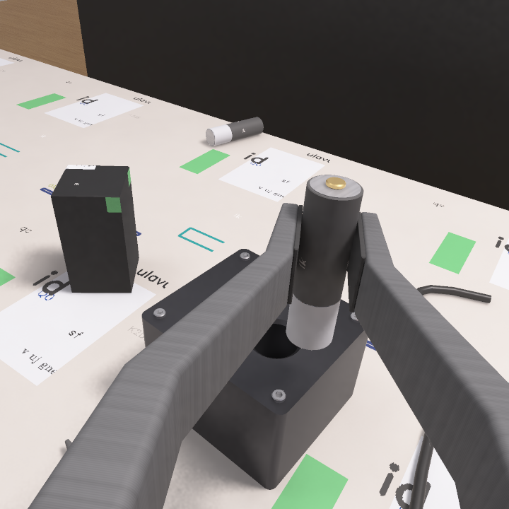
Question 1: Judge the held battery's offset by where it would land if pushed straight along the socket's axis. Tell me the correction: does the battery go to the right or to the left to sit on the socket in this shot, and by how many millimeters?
To the left, 11 millimeters
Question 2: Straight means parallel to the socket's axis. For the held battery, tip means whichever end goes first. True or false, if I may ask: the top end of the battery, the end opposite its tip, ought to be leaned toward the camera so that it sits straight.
True
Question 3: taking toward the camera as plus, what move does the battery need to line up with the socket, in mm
-15 mm
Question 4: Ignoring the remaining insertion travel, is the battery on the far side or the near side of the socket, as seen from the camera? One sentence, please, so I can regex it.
It is on the near side.
